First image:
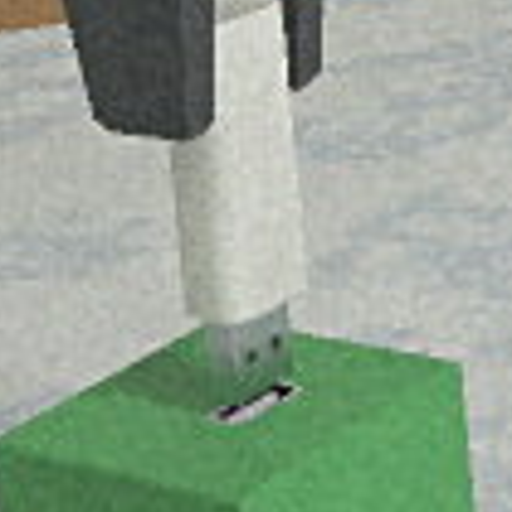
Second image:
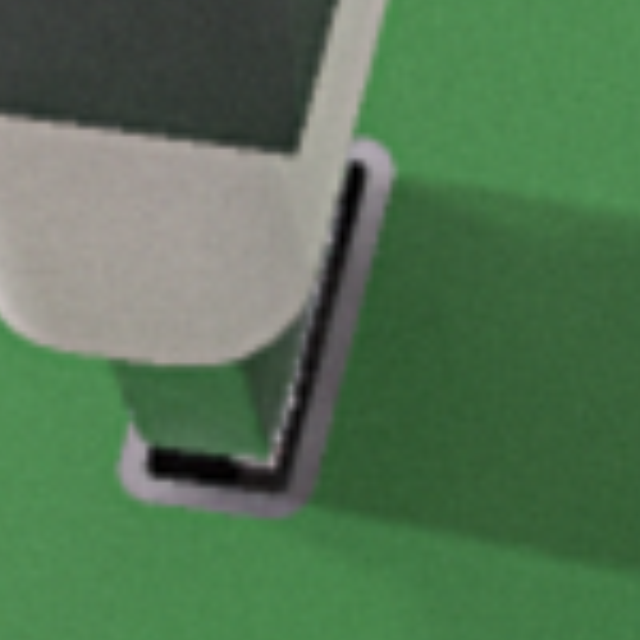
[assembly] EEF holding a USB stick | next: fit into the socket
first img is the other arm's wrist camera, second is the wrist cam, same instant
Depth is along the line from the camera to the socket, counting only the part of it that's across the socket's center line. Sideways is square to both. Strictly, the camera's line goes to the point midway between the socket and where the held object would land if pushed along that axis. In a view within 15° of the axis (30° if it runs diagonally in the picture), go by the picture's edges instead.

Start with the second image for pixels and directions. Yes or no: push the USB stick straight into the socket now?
Yes. It's lined up and straight, so guide it straight in.
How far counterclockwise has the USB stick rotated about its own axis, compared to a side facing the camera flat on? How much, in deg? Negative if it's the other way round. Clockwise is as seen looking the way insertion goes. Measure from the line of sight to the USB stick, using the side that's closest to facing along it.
-30.8
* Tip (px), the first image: (253, 387)
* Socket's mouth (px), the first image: (255, 402)
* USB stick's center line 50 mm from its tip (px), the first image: (220, 20)
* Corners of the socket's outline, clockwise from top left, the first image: (211, 417), (269, 382), (298, 388), (240, 423)
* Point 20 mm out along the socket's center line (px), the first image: (239, 259)
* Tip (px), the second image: (249, 288)
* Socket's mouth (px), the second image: (258, 317)
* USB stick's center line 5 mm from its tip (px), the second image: (226, 221)
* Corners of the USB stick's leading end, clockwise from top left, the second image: (226, 117), (358, 134), (273, 464), (138, 446)
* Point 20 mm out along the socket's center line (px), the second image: (174, 36)
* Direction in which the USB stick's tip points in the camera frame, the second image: [0.00, 0.54, 0.84]
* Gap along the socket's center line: 2.2 mm
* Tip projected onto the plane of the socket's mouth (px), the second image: (258, 317)
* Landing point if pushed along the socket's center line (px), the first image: (255, 402)
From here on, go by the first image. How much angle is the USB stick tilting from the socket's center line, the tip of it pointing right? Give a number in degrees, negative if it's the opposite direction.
-1.2
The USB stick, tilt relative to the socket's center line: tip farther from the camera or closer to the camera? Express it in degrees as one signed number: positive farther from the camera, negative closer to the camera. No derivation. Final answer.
0.6
